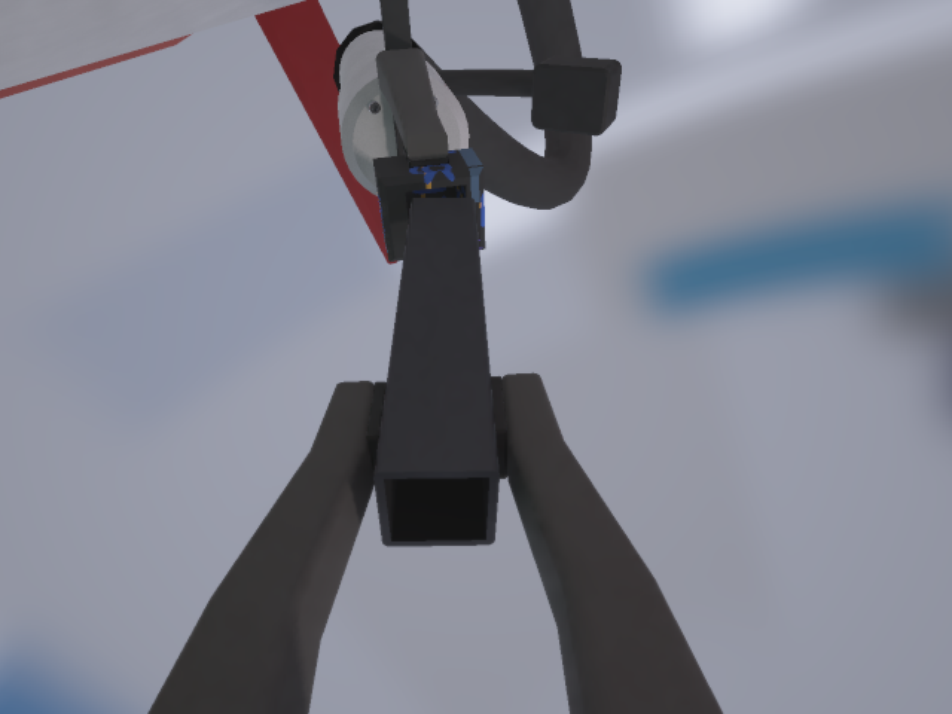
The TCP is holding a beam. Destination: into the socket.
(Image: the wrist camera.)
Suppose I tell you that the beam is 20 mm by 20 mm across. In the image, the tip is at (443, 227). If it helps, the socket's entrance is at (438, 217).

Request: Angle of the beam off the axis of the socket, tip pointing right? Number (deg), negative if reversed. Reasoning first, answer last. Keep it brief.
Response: Tip at (443, 227)
50 mm back along its center line: (441, 313)
If it were straight, that would be at (477, 312)
The difference has a component of 33.2 px left
At about 3.95 px/mm, that's 33.2 / 3.95 = 8.4 mm
Its rear end leans asin(8.4 / 50) = 10° that way, so its tip points right
=> 10
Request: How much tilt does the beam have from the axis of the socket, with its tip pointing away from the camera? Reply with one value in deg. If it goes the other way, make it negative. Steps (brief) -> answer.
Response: Tip at (443, 227)
50 mm back along its center line: (441, 313)
If it were straight, that would be at (477, 312)
The difference has a component of 10.4 px closer to the camera
At about 3.25 px/mm, that's 10.4 / 3.25 = 3.2 mm
Its rear end leans asin(3.2 / 50) = 4° that way, so its tip points farther from the camera
=> 4
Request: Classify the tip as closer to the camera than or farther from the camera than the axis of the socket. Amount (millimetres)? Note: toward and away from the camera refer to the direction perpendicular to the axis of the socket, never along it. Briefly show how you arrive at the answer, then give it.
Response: Tip at (443, 227), socket at (438, 217)
Gap along the axis ≈ 12.6 mm
Pushed straight in, it lands at (437, 211)
Its miss has a component of 5.4 px closer to the camera
Scale that way ≈ 2.76 px/mm
Offset = 5.4 / 2.76 = 2.0 mm
=> closer, 2.0 mm
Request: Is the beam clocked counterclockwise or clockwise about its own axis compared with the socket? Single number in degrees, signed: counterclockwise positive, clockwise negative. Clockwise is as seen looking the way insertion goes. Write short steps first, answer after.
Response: Across its tip, its midline runs from (412, 227) to (474, 227)
Matched to the socket, that would run from (412, 229) to (474, 226)
So it's rolled about 3° clockwise
=> -3
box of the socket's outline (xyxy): [405, 184, 468, 247]
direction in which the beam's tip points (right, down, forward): [-0.03, -0.62, 0.79]
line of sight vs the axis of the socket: 26 degrees
